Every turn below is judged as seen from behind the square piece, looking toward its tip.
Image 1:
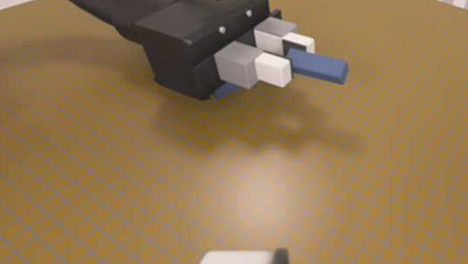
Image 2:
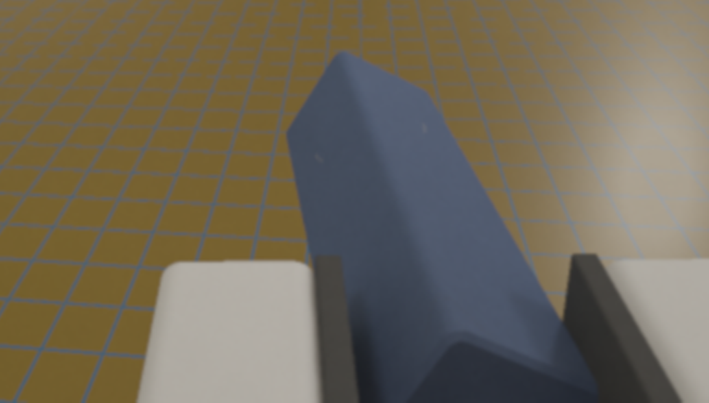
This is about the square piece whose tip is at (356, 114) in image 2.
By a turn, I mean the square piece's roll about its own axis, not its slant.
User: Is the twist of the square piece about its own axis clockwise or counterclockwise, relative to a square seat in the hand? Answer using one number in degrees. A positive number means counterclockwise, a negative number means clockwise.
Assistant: -31
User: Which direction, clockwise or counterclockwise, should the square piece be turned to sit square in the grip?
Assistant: counterclockwise
